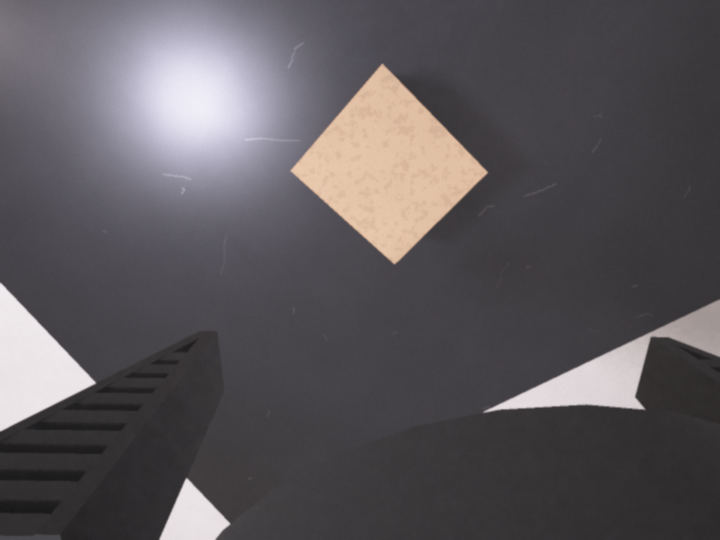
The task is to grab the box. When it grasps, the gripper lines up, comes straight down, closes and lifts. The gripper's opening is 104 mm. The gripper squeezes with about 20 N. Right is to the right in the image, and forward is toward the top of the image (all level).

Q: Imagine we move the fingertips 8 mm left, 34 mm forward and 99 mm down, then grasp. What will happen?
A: The fingers miss it, and close on air.

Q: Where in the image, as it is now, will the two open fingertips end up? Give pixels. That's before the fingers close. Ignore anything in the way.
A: (262, 170) and (504, 173)

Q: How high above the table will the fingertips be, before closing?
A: 71 mm
